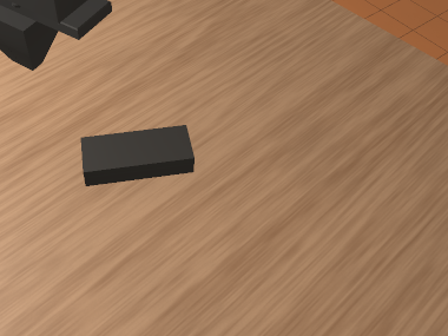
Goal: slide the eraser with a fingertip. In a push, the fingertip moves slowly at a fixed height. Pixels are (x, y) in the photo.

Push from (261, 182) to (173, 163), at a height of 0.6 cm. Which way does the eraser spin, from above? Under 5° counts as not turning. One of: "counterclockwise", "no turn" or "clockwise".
no turn

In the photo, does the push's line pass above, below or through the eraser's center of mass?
Through it

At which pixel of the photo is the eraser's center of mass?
(137, 154)

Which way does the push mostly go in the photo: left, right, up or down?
left
